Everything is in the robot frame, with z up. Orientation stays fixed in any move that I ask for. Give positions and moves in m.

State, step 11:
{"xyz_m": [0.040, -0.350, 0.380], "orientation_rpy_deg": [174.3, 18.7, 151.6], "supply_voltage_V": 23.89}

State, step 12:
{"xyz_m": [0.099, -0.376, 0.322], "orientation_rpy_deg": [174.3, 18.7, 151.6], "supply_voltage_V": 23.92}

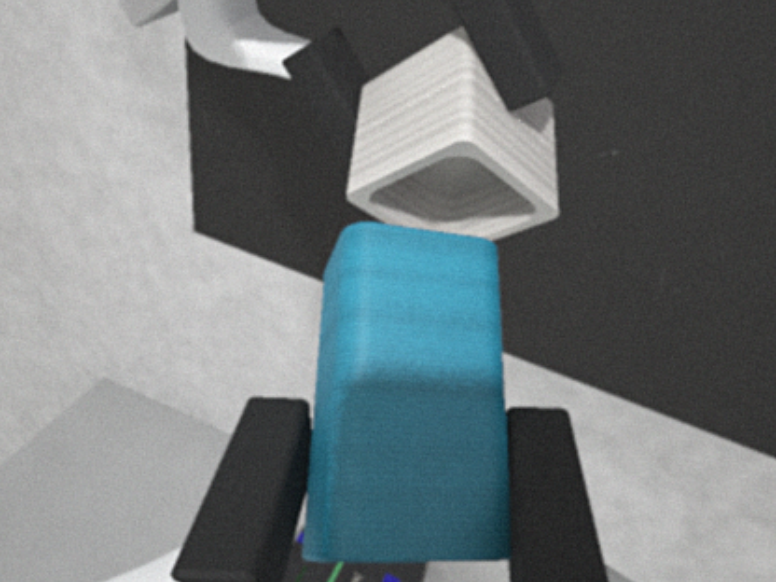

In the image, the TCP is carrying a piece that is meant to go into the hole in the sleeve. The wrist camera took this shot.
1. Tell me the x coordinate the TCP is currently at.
0.099 m

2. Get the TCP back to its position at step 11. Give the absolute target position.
[0.040, -0.350, 0.380]

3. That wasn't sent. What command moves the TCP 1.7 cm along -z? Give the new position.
[0.099, -0.376, 0.305]
